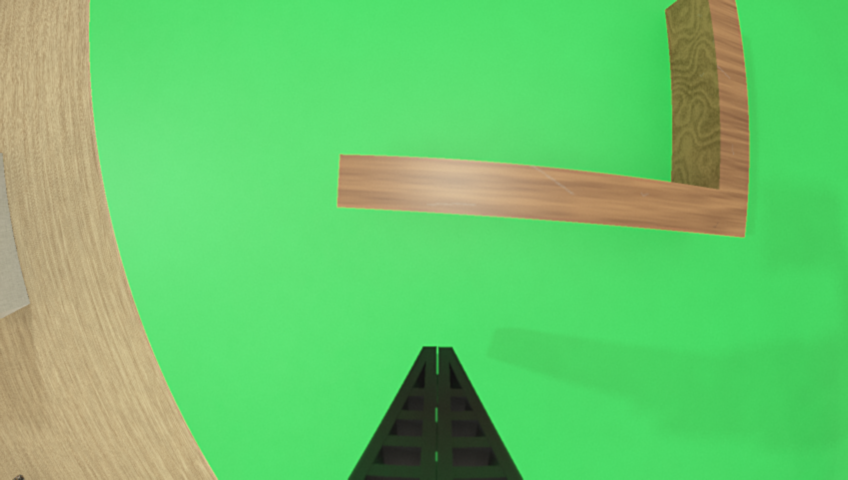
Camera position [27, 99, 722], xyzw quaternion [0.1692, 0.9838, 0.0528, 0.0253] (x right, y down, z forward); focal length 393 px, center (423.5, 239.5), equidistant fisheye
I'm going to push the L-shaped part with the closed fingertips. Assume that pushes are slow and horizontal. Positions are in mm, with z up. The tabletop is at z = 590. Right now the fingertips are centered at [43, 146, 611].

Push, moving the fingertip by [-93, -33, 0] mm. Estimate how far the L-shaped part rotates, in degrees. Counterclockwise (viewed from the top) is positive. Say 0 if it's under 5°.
6

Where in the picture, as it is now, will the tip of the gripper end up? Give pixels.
[674, 162]
